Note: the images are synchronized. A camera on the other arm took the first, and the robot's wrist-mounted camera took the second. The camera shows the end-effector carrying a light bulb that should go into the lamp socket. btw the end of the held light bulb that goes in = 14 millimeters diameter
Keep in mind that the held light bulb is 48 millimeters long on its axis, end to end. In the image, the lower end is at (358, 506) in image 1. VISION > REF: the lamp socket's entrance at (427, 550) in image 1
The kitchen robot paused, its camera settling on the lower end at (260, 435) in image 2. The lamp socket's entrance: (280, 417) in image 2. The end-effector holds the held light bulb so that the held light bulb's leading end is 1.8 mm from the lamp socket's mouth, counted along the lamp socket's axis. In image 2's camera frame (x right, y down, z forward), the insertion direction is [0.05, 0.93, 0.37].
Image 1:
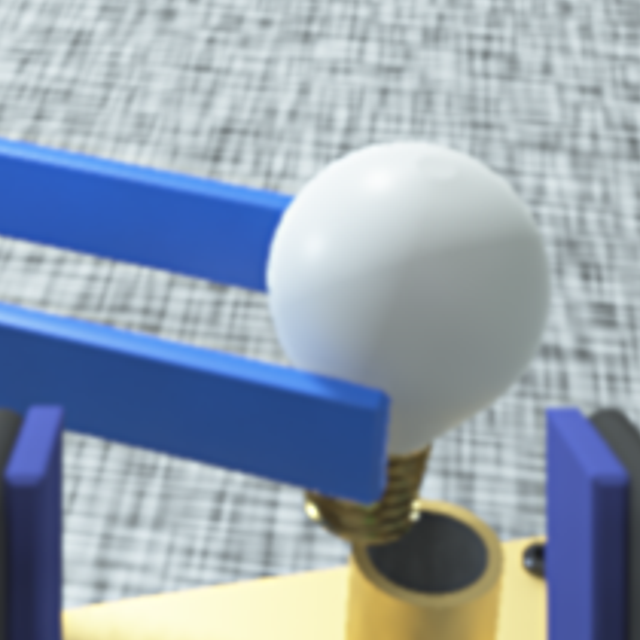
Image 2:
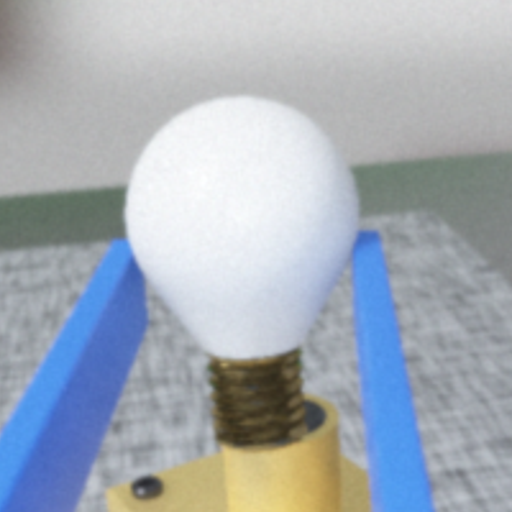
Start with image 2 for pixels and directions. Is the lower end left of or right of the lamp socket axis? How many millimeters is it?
Left, 3.1 mm
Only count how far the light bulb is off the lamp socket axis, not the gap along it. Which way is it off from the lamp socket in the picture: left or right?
Left
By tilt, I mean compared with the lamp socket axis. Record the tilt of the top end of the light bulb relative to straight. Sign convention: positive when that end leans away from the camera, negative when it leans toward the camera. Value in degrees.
7.1°
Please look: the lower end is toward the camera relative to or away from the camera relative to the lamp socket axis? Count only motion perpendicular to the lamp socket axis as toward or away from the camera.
Toward
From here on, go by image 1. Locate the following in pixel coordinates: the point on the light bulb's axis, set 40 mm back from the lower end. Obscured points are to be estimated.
(422, 226)
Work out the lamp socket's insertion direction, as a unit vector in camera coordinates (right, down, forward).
[-0.02, 0.92, 0.40]
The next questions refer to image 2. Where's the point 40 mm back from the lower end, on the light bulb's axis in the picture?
(239, 158)
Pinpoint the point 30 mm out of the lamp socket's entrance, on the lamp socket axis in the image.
(269, 229)
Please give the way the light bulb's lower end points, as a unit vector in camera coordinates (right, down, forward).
[0.06, 0.97, 0.25]
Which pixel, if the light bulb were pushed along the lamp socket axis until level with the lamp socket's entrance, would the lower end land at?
(261, 447)
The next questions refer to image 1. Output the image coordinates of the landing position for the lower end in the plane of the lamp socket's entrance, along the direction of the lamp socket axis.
(357, 518)
